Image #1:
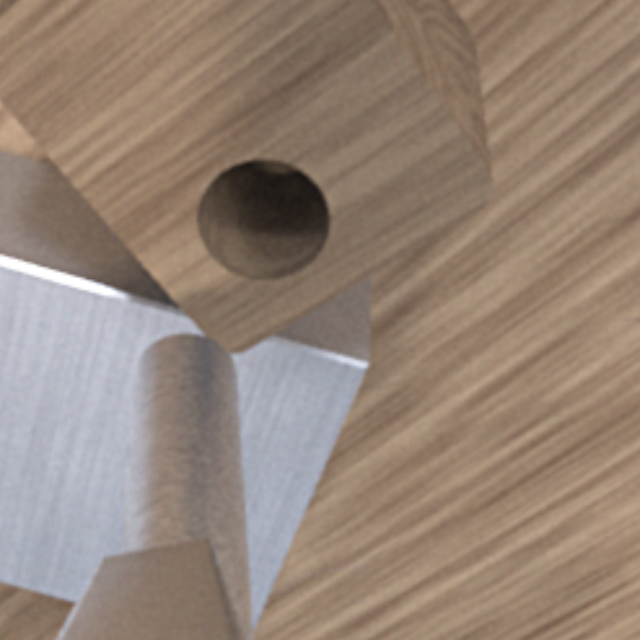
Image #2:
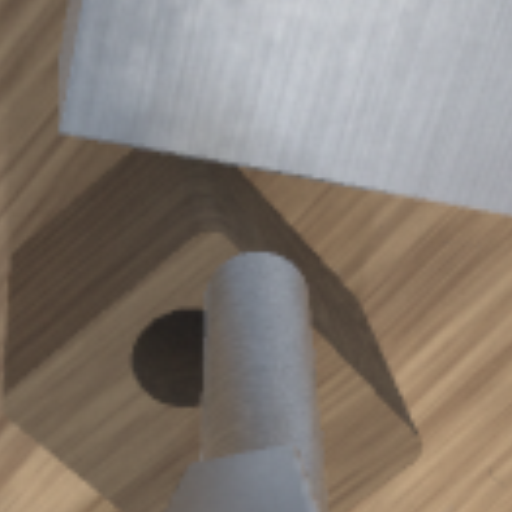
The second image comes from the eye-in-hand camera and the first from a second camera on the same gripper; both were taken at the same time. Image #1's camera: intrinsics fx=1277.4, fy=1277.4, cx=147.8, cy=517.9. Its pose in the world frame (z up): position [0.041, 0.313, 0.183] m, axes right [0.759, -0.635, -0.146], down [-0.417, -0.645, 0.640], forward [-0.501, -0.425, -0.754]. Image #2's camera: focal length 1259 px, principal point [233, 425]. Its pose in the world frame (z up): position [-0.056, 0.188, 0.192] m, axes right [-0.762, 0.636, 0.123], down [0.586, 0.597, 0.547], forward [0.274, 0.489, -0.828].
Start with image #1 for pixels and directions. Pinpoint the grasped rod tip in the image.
[185, 379]
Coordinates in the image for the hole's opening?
[263, 221]
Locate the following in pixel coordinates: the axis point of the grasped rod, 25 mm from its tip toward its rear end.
[185, 504]
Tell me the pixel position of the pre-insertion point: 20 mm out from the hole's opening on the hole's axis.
[248, 309]
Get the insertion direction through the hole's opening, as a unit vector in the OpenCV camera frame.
[0.15, -0.64, 0.75]
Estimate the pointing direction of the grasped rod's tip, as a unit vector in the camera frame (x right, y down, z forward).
[0.02, -0.61, 0.79]
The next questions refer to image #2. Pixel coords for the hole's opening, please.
[189, 359]
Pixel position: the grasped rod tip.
[256, 297]
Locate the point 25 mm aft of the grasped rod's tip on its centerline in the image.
[260, 416]
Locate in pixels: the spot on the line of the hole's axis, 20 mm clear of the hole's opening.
[204, 440]
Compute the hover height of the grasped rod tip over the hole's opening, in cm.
1.2 cm
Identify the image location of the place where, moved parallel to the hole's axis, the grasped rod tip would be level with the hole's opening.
[244, 255]
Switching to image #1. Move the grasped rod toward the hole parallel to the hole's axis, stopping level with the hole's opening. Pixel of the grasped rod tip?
[197, 327]
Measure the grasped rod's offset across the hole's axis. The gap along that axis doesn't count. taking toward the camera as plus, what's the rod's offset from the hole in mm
-16 mm
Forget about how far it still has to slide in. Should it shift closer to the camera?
Yes
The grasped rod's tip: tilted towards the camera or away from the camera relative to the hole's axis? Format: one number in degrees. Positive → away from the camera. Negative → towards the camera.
+4
